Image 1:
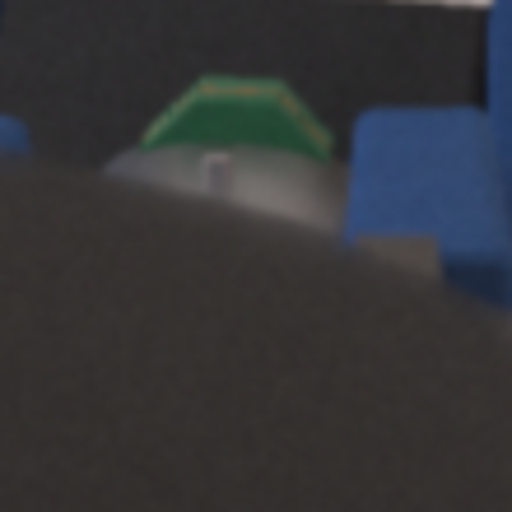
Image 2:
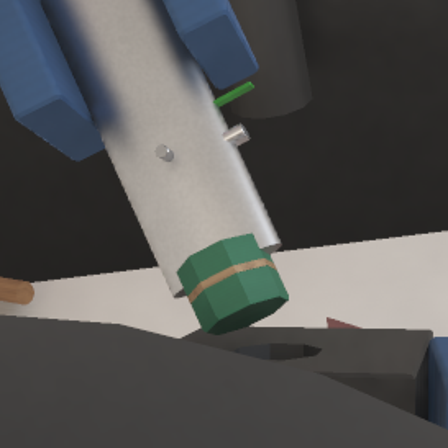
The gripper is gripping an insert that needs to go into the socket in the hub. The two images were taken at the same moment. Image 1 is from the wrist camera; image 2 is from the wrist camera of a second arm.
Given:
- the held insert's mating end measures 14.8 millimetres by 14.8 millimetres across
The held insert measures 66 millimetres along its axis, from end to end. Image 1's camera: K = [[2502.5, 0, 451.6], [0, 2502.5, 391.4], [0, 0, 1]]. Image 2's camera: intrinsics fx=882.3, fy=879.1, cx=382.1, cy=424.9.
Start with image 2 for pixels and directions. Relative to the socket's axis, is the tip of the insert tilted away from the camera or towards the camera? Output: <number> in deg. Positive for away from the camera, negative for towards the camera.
-21.5
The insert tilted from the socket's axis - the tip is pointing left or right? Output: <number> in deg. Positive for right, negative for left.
21.8
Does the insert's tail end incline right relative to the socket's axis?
no
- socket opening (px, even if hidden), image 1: (228, 180)
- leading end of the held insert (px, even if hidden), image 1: (240, 165)
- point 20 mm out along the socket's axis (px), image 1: (102, 161)
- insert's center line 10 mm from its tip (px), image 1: (232, 192)
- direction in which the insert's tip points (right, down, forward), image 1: [-0.02, -0.30, 0.96]
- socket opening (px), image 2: (276, 351)
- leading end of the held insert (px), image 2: (247, 316)
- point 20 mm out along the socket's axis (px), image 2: (272, 234)
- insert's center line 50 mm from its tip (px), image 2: (130, 57)
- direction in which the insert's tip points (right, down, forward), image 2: [0.42, 0.91, -0.05]
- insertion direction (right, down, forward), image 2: [0.00, 0.96, 0.27]
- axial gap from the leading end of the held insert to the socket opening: 6 mm
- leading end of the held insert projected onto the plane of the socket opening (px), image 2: (249, 352)
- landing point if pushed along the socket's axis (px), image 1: (276, 171)
